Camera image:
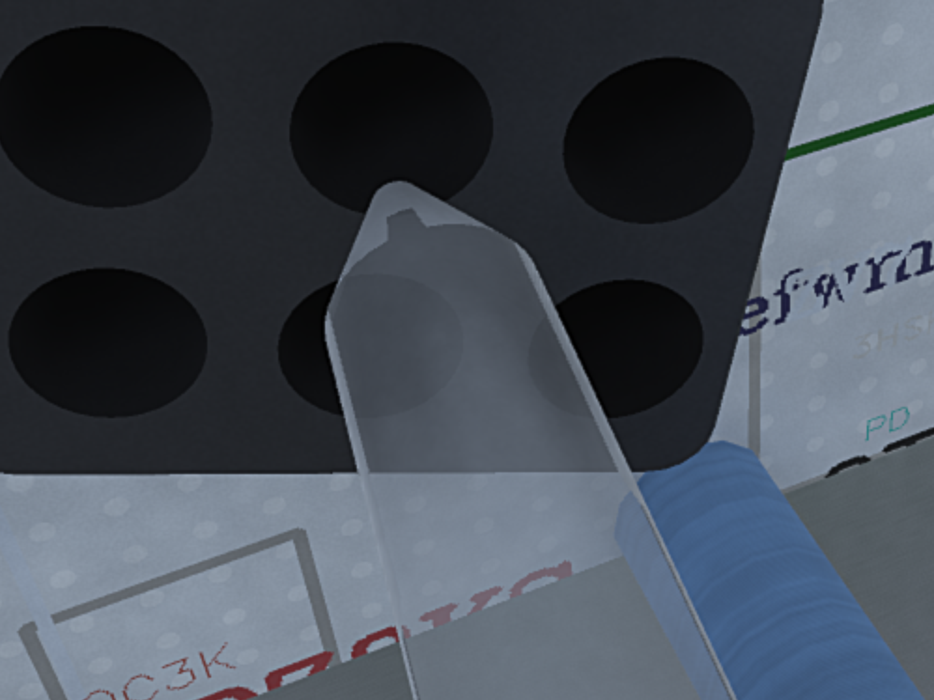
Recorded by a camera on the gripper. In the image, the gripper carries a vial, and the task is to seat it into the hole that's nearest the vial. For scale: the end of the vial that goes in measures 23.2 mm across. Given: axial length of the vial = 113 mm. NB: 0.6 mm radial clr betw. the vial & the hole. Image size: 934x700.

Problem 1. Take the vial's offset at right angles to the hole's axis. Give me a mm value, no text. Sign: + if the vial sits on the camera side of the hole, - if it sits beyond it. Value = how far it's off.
-4.9
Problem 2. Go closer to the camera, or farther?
Closer.
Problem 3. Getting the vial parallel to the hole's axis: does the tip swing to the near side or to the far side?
Far side
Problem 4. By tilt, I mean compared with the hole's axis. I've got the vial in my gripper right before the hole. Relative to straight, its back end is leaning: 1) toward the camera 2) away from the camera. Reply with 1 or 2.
2
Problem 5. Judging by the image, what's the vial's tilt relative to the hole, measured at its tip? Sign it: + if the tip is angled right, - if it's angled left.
-8°
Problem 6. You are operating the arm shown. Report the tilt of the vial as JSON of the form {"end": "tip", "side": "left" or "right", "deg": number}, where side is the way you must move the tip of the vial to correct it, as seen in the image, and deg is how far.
{"end": "tip", "side": "right", "deg": 8}
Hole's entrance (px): (392, 132)
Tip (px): (396, 202)
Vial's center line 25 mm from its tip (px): (444, 340)
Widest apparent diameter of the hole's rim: 204 px
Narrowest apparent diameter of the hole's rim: 173 px
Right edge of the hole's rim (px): (493, 121)
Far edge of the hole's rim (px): (400, 215)
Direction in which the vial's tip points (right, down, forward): [-0.28, -0.52, 0.81]
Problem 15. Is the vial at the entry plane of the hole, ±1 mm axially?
No
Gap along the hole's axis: 7.7 mm
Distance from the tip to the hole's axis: 4.9 mm
